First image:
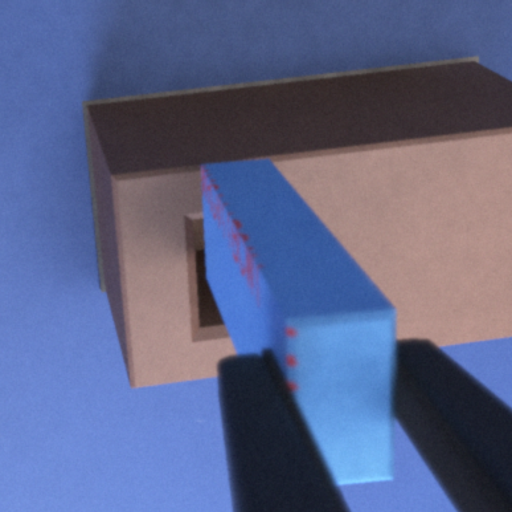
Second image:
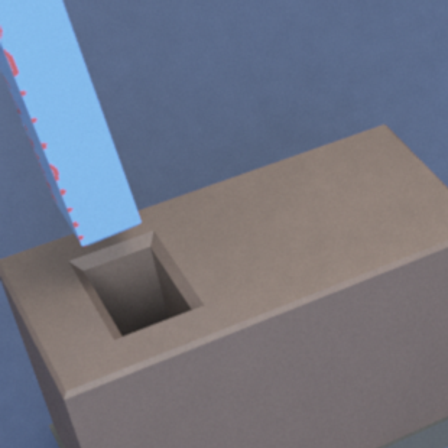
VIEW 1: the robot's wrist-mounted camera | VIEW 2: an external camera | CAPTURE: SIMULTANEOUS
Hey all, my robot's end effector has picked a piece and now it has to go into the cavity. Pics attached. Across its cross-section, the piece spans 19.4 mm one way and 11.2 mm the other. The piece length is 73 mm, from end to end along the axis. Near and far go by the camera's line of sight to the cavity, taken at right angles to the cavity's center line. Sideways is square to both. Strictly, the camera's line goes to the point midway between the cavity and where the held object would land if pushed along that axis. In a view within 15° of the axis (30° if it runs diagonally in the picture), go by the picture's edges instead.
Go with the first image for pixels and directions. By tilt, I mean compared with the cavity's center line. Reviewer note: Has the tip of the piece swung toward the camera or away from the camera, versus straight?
The tip has swung 7° away from the camera.
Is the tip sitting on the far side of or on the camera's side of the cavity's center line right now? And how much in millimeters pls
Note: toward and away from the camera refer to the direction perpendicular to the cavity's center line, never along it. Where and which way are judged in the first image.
camera's side, 13 mm
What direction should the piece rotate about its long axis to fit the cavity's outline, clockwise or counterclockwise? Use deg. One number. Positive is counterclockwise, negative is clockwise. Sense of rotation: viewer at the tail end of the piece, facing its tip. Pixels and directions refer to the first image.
+1
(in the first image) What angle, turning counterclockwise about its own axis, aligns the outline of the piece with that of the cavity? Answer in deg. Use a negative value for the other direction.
+1
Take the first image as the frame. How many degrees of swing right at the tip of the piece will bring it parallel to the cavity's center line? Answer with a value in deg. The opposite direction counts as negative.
-1
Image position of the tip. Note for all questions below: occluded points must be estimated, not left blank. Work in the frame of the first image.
(236, 218)
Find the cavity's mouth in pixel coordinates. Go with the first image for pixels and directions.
(234, 274)
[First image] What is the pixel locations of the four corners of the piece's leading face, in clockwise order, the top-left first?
(204, 167), (263, 162), (266, 266), (210, 271)
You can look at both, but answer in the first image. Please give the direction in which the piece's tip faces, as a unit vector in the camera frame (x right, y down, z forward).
[-0.06, -0.35, 0.93]
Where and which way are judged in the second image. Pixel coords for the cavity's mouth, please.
(134, 282)
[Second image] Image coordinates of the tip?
(97, 213)
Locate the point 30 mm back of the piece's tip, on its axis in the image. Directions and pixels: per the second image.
(41, 67)
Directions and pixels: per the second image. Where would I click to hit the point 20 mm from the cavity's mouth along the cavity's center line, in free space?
(110, 194)
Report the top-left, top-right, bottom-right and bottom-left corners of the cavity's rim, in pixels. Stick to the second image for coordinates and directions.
(81, 263), (148, 239), (190, 303), (120, 330)
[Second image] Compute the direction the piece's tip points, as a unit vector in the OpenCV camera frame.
[0.13, 0.75, 0.65]
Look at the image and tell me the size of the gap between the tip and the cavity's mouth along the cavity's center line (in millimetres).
7 mm
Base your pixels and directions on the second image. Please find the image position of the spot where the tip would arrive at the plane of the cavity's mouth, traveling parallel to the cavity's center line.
(106, 243)
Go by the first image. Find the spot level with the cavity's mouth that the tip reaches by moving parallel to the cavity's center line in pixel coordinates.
(227, 203)
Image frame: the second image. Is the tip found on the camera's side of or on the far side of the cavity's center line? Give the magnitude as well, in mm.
far side, 13 mm
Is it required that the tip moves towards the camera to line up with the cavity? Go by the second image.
yes
